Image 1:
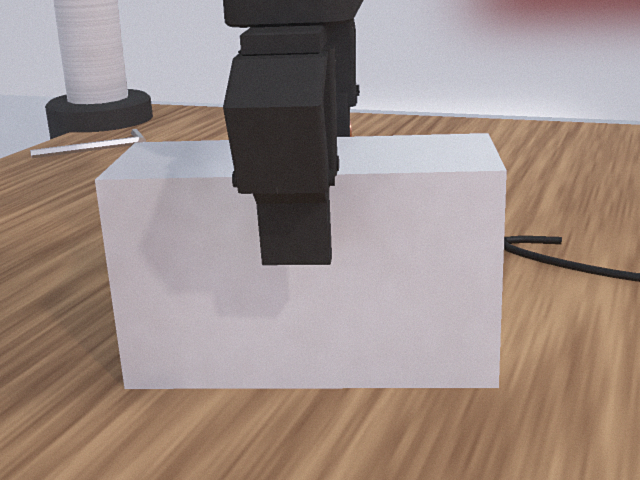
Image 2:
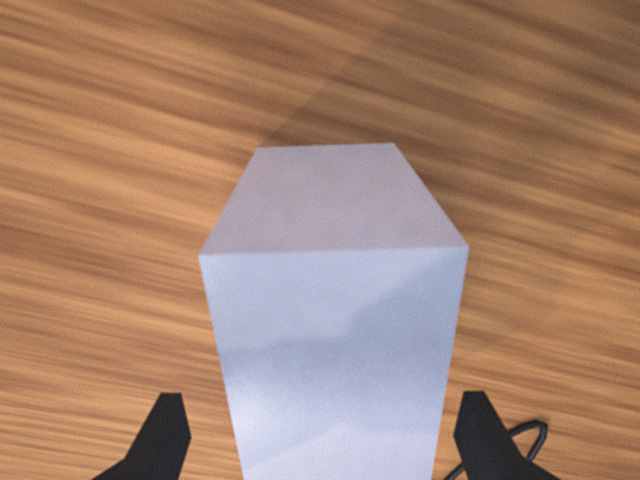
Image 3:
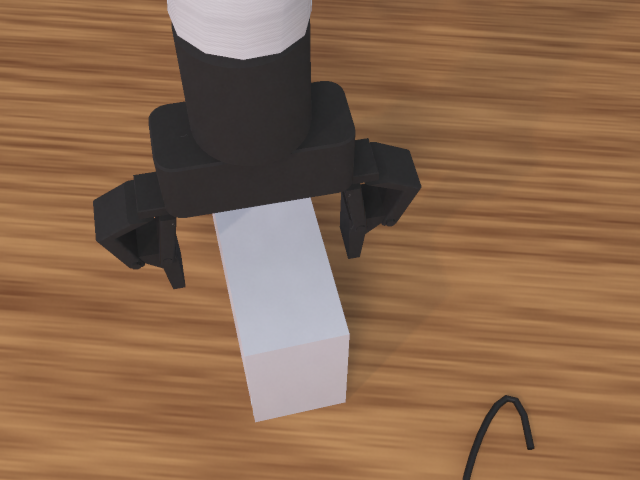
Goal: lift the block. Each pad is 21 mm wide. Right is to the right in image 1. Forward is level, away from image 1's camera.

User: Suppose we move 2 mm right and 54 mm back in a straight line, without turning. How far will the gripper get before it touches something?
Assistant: About 15 mm
